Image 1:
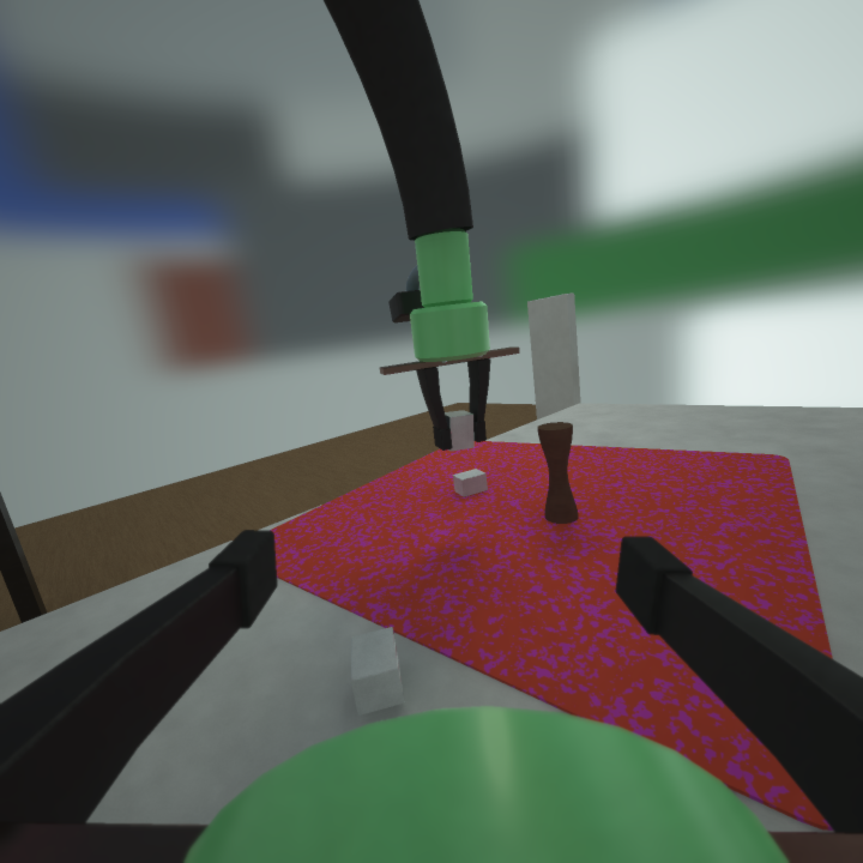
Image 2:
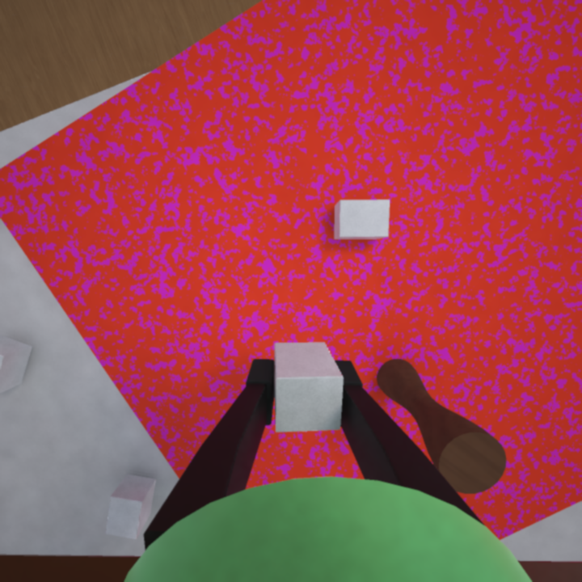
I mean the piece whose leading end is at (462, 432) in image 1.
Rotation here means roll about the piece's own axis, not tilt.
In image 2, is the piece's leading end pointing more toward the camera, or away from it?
away
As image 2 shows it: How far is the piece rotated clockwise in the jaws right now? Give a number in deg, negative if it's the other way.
-4
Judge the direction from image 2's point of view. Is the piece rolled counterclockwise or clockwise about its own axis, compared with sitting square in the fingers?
counterclockwise
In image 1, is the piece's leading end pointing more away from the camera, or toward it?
toward
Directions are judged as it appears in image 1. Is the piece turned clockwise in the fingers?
yes
